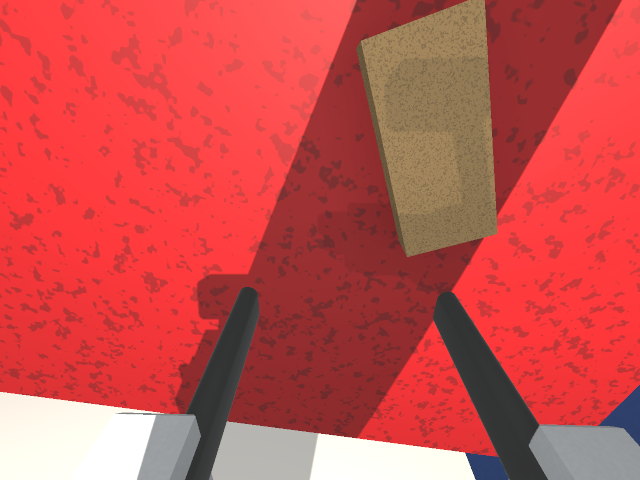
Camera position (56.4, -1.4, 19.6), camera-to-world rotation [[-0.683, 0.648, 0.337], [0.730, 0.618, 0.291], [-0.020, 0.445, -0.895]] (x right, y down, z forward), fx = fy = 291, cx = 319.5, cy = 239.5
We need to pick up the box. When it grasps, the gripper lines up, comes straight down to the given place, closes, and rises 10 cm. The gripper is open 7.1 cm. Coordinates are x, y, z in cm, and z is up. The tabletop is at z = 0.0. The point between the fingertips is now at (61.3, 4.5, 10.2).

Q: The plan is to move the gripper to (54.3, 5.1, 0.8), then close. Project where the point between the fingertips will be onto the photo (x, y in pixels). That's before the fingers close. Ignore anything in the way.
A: (425, 147)

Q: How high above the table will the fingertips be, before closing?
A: 0.8 cm

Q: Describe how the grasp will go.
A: It's held firmly, and lifts cleanly.

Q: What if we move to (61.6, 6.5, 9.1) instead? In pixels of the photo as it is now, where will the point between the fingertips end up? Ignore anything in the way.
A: (371, 316)

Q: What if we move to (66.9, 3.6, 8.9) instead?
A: (254, 340)
